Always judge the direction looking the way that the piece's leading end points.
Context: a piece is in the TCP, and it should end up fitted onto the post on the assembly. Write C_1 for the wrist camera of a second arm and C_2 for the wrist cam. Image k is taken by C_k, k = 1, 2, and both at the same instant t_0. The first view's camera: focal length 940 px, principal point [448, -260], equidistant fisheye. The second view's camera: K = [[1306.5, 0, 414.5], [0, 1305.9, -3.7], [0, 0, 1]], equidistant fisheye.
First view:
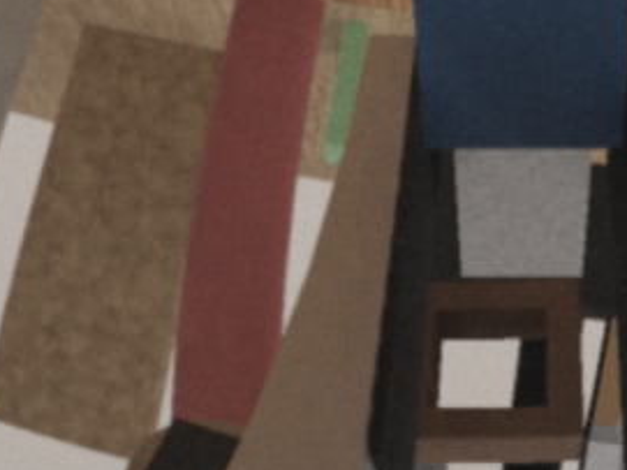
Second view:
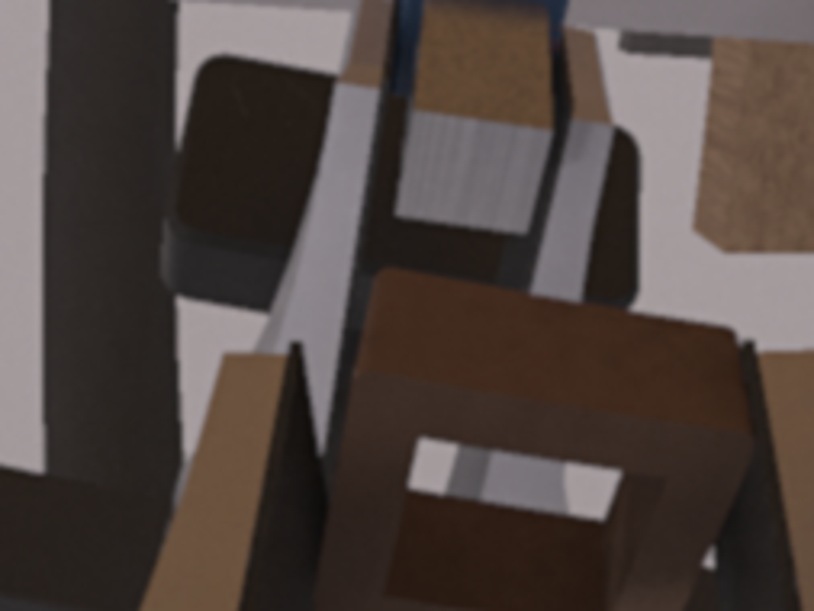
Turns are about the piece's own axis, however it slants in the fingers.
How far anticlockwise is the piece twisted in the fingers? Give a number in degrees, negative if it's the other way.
-12
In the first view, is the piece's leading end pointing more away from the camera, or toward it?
toward
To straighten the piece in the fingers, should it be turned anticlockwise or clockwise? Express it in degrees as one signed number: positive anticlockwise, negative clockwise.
12
